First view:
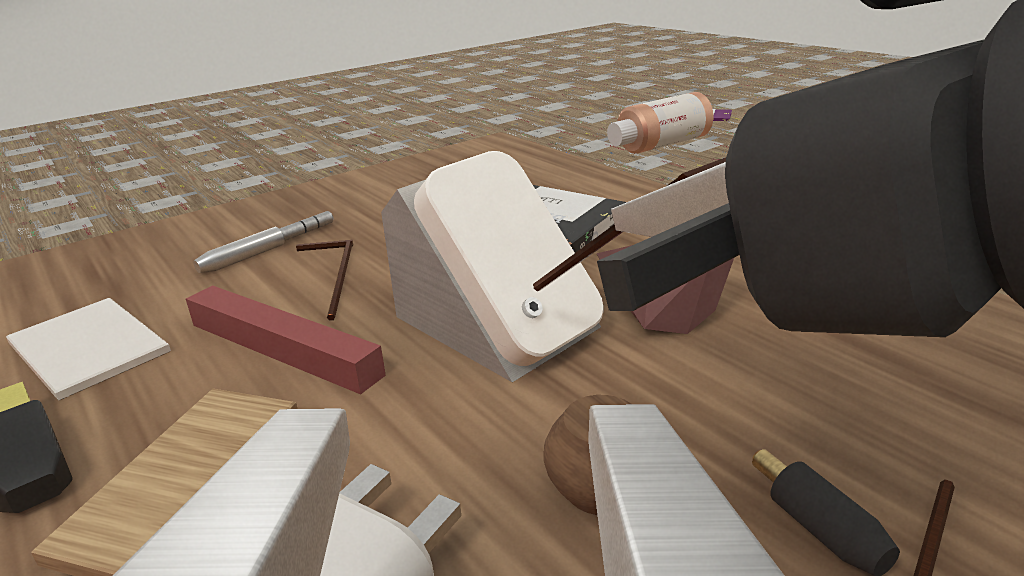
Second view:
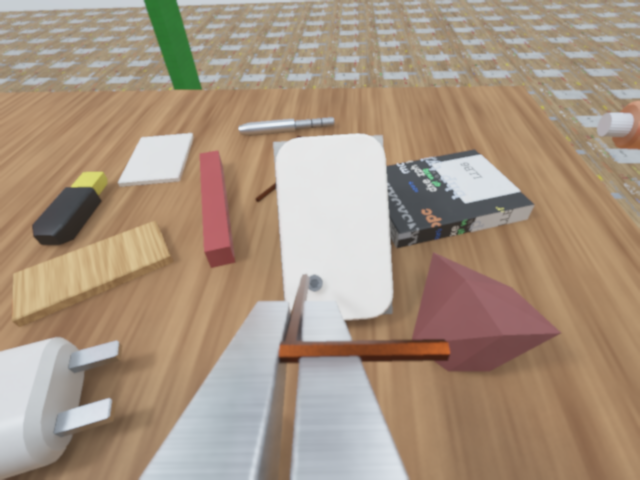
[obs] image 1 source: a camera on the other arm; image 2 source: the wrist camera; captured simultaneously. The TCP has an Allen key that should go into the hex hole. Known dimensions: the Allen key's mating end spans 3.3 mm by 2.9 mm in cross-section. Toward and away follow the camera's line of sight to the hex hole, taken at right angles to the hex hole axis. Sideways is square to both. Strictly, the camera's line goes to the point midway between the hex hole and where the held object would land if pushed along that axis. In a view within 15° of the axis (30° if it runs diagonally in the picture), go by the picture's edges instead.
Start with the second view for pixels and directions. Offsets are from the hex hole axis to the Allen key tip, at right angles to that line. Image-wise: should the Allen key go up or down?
Down
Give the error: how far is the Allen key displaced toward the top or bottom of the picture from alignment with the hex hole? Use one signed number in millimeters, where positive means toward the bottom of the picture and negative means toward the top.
-3.9 mm
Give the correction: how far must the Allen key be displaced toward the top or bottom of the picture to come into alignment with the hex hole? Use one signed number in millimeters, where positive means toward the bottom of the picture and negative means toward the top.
+3.9 mm
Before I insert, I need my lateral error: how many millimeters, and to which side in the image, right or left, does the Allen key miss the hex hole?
3.3 mm, left
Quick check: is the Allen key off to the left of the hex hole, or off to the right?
It's off to the left.
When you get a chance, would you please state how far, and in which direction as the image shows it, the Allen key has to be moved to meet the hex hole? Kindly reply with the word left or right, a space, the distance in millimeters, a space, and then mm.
right 3.3 mm
